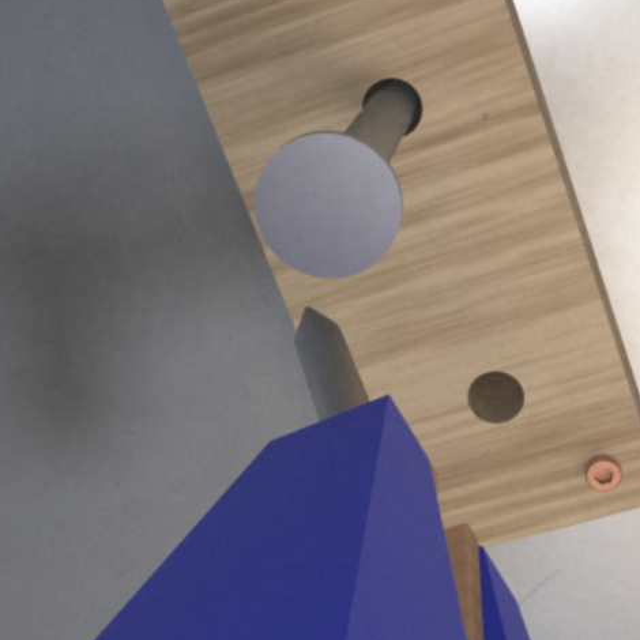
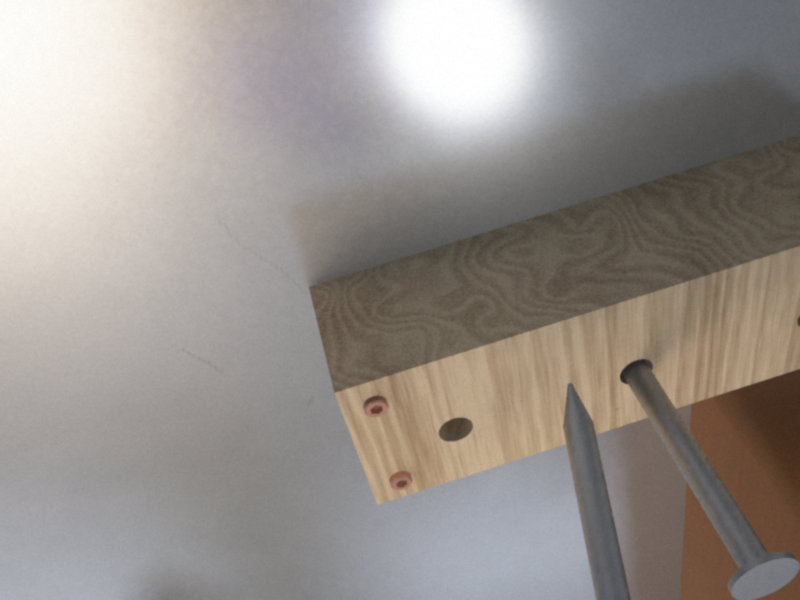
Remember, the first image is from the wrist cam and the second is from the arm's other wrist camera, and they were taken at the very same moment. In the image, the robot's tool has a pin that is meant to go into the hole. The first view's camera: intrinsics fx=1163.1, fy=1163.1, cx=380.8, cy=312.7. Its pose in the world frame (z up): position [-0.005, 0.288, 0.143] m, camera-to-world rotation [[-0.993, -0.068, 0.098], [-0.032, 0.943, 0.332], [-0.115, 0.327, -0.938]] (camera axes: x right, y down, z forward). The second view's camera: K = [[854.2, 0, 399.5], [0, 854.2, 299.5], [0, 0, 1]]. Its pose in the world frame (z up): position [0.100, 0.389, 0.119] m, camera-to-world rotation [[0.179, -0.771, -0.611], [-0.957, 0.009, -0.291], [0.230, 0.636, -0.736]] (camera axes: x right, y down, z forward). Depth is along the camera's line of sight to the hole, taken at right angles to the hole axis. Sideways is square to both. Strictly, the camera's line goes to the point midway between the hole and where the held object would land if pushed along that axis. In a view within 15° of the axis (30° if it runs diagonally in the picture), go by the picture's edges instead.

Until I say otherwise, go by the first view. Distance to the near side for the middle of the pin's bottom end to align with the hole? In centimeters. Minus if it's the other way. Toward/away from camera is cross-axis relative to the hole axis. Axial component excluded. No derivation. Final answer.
-0.8
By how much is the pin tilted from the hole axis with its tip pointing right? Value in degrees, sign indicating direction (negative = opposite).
-19.2
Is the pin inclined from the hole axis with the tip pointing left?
yes
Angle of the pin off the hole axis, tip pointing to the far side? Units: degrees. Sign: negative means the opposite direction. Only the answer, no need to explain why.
-1.3
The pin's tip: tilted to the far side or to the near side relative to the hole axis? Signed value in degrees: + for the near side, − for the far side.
1.3
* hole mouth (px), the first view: x=495, y=397
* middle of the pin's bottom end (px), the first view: x=307, y=309
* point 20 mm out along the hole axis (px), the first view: x=491, y=483
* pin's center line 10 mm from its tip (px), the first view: x=323, y=353
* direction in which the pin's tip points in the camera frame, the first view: [-0.21, -0.41, 0.89]
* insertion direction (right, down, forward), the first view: [0.11, -0.33, 0.94]
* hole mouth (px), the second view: x=455, y=429
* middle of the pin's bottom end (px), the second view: x=569, y=384
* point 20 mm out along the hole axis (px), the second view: x=491, y=526
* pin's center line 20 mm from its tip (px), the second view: x=595, y=509
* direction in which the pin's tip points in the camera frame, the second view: [-0.08, -0.85, 0.53]
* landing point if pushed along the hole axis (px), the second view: x=549, y=345
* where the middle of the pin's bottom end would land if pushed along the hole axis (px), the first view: x=322, y=282
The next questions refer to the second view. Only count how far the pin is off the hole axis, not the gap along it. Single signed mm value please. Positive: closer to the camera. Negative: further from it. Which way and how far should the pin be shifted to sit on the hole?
-10
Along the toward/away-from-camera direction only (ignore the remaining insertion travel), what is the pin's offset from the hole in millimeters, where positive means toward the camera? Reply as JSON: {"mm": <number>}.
{"mm": 10}
